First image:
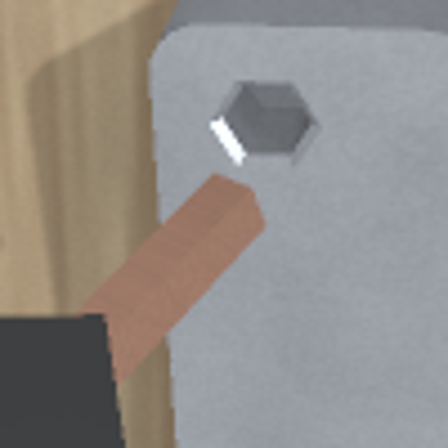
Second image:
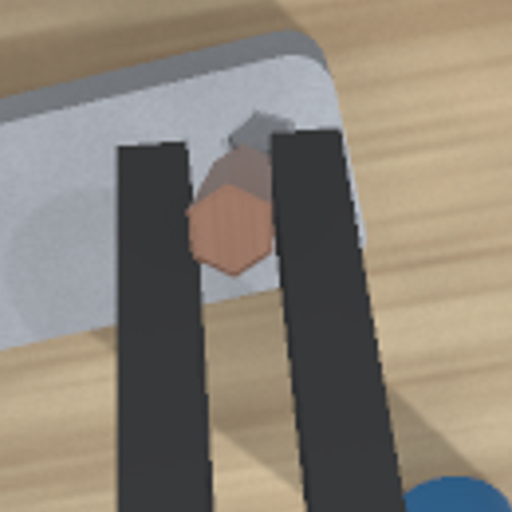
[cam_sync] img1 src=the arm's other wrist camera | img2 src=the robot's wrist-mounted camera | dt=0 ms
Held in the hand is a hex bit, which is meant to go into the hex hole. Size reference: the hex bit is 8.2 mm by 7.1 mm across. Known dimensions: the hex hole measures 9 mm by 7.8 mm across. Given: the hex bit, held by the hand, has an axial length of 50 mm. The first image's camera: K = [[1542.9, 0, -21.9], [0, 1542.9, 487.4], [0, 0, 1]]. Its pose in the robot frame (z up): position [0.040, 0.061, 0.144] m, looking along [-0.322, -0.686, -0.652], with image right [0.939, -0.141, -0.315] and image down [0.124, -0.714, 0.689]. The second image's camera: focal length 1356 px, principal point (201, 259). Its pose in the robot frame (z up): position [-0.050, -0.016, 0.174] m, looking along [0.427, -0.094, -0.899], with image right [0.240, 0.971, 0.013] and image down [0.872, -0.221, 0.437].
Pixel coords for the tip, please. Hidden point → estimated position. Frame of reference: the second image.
(244, 176)
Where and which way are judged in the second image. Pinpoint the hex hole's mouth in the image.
(261, 149)
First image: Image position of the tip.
(231, 207)
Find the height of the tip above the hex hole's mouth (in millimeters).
10.7 mm
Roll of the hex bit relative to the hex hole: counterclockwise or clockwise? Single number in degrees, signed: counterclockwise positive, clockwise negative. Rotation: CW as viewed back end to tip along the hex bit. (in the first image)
-9
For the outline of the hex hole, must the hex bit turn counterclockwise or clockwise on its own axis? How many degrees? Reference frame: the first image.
Counterclockwise, 9°
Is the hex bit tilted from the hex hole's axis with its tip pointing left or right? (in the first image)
Right
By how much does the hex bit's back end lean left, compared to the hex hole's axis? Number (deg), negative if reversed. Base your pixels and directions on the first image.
17
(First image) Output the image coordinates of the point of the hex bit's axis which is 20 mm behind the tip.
(119, 324)
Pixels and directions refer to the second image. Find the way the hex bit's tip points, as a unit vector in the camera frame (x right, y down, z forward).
[0.05, -0.15, 0.99]
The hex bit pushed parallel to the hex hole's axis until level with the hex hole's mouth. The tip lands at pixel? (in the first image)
(253, 146)
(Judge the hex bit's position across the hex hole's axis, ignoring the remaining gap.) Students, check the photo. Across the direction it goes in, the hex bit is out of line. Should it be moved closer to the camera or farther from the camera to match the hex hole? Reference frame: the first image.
Closer
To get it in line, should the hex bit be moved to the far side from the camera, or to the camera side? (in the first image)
To the camera side, 2.7 mm.
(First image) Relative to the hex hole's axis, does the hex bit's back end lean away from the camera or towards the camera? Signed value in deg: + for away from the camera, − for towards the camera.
5
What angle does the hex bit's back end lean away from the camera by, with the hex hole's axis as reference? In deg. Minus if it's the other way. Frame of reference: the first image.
5
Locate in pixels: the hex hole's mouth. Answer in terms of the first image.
(265, 126)
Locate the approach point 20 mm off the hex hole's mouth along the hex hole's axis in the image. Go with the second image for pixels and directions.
(270, 212)
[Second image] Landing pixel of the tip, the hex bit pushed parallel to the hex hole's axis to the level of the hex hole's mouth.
(240, 144)
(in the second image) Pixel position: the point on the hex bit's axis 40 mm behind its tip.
(234, 217)
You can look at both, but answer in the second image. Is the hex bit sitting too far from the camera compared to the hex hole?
No
